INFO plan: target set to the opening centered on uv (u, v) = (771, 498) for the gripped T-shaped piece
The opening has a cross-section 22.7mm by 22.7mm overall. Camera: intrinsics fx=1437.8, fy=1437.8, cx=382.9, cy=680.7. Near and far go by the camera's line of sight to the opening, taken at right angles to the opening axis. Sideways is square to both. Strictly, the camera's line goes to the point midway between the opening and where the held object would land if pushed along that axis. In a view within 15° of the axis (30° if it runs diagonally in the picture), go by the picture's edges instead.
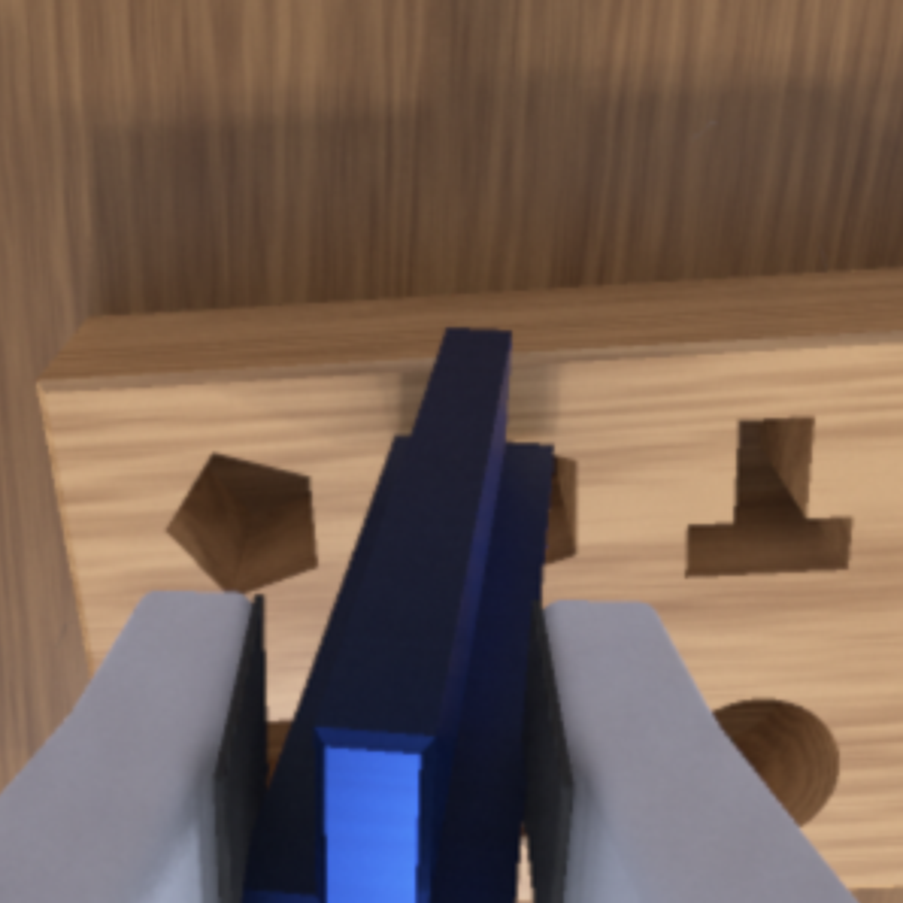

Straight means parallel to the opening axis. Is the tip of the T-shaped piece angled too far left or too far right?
Too far right
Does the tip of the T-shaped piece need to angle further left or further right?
Further left
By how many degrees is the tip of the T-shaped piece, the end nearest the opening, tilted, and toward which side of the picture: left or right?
7° to the right
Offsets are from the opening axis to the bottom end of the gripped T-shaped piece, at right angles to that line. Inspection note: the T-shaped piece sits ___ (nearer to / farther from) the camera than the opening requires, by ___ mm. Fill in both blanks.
Nearer to, 29.9 mm
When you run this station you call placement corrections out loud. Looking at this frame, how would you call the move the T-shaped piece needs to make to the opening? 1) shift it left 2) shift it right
2
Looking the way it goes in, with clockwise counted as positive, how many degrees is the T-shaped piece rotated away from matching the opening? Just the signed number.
+5
